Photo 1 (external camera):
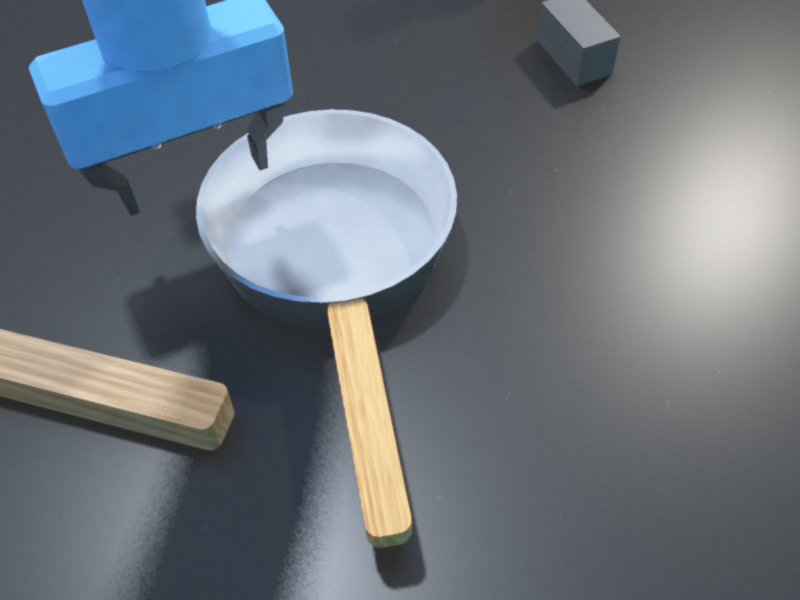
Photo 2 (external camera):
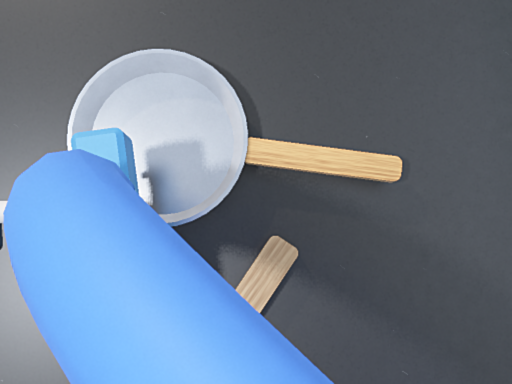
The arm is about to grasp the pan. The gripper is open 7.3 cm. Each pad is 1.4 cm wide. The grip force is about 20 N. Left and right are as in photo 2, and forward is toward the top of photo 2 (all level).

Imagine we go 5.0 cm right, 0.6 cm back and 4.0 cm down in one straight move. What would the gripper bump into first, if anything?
Nothing
